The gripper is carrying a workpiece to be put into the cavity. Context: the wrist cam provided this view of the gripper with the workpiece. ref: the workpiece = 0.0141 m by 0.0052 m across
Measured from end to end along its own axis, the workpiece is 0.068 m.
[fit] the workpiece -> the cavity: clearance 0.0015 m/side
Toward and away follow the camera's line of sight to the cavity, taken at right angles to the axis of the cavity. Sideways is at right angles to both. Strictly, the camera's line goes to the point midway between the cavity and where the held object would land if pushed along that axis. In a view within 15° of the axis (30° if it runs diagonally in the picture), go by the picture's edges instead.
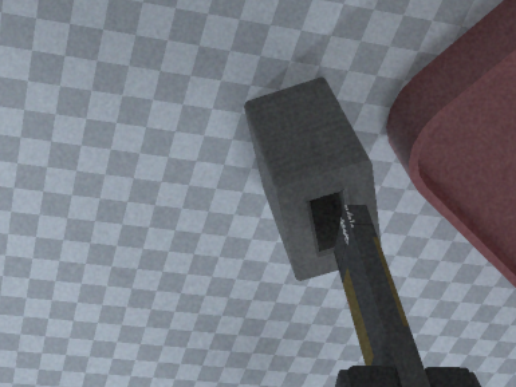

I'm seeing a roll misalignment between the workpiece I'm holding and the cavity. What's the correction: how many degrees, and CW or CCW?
18° CCW
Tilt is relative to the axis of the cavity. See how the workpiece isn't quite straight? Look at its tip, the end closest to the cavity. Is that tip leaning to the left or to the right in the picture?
Right
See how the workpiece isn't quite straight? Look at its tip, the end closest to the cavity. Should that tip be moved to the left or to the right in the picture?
Left
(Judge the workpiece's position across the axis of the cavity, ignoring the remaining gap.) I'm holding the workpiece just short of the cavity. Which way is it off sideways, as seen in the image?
Right.
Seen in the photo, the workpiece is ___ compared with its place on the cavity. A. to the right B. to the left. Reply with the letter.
A
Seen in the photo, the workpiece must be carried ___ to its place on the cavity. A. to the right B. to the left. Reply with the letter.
B
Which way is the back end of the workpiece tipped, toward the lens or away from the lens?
Toward the lens
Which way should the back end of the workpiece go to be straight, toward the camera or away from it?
Away from the camera, by 4°.
